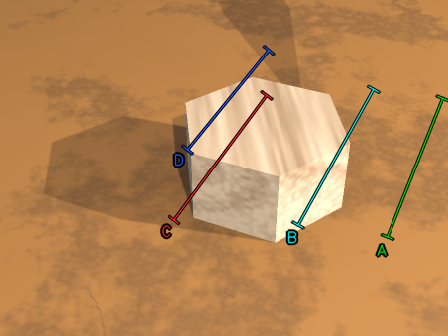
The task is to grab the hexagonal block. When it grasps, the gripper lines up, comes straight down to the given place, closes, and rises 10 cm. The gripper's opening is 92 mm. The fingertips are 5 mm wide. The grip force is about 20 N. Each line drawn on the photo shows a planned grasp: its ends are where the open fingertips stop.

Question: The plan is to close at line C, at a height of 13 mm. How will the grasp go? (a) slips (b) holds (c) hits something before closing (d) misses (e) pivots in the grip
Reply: b
